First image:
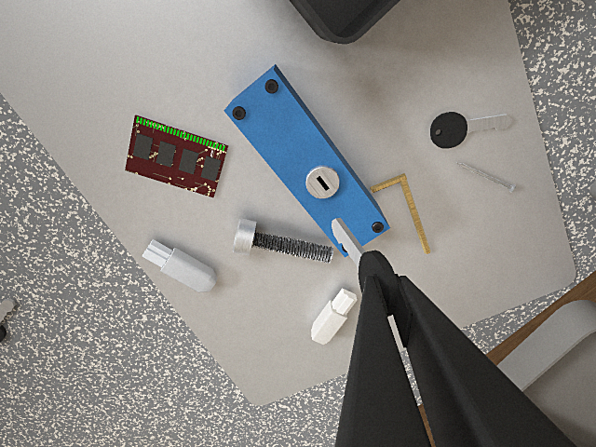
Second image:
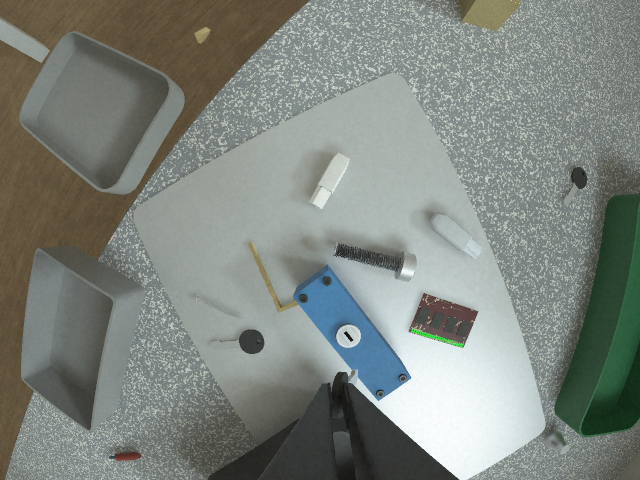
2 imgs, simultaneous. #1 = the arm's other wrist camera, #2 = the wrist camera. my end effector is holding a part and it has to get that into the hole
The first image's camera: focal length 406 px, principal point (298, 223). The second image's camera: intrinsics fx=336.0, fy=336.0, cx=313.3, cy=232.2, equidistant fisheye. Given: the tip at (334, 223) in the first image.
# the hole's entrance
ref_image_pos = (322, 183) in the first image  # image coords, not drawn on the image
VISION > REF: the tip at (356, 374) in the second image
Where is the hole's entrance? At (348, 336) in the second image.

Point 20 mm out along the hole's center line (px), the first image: (326, 197)
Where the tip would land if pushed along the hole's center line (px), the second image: (348, 340)

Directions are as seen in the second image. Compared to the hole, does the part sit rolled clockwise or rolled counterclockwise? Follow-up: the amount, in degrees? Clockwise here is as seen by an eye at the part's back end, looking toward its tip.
Clockwise, 37°

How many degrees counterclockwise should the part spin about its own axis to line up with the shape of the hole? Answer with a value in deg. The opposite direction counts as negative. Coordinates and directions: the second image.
37

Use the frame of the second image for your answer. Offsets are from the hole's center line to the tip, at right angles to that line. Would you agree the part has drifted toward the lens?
No

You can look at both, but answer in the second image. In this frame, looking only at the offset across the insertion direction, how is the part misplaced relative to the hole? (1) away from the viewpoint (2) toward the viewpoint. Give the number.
1
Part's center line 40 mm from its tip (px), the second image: (338, 396)
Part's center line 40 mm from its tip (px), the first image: (380, 288)
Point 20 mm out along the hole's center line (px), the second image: (350, 346)

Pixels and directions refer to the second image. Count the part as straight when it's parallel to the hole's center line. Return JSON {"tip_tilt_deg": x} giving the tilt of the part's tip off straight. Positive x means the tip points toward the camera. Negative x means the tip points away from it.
{"tip_tilt_deg": -13}

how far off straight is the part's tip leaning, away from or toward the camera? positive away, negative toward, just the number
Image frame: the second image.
+13°
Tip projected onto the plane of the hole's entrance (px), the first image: (323, 177)
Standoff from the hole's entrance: 57.1 mm

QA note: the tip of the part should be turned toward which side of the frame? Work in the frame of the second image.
Left

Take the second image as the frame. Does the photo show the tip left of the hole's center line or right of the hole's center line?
Left

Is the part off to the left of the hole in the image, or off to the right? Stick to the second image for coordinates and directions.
It's off to the left.

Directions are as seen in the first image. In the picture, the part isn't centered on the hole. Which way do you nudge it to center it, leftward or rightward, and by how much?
Leftward, 0.9 mm

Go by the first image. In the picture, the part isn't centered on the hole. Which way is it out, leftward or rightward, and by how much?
Rightward, 0.9 mm
